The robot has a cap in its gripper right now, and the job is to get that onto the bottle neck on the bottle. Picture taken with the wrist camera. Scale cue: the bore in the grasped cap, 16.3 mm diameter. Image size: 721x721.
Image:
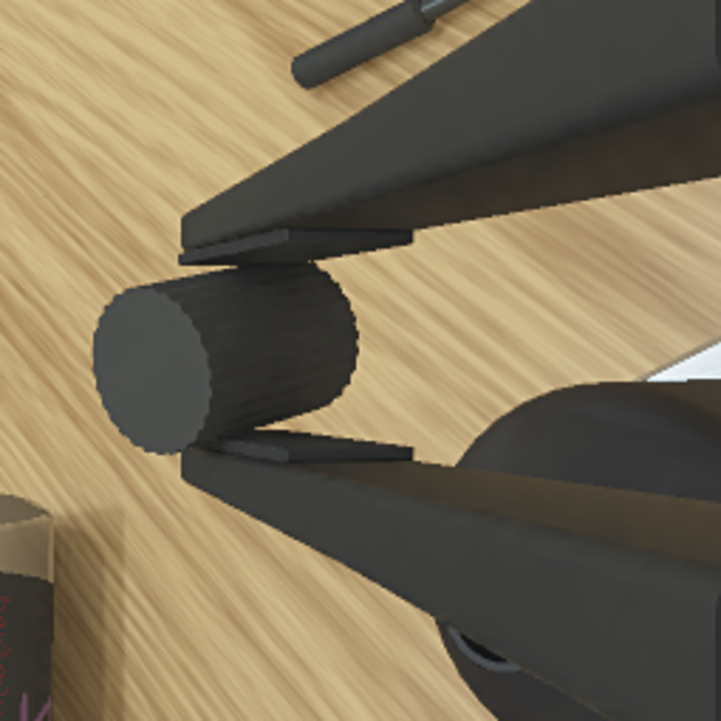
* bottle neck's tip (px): (498, 613)
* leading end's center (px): (296, 334)
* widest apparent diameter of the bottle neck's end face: 125 px
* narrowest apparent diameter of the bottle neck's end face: 109 px
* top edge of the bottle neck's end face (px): (489, 553)
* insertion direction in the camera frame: [0.67, 0.00, 0.74]
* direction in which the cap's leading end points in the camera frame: [0.76, -0.18, 0.62]
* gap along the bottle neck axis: 8.6 mm
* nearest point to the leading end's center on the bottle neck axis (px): (465, 623)
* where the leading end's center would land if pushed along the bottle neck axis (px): (331, 335)
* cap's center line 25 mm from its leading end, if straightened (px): (176, 331)
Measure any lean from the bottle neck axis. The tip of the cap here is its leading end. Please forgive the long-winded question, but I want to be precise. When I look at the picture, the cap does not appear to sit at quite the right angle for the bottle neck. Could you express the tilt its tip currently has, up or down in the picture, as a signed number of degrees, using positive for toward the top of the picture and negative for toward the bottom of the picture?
+8.7°
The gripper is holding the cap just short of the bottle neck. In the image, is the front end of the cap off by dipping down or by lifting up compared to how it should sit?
up
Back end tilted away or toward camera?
away
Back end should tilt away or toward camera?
toward
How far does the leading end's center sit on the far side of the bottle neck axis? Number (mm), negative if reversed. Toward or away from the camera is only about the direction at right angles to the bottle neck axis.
17.4
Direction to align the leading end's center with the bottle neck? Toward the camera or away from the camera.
toward
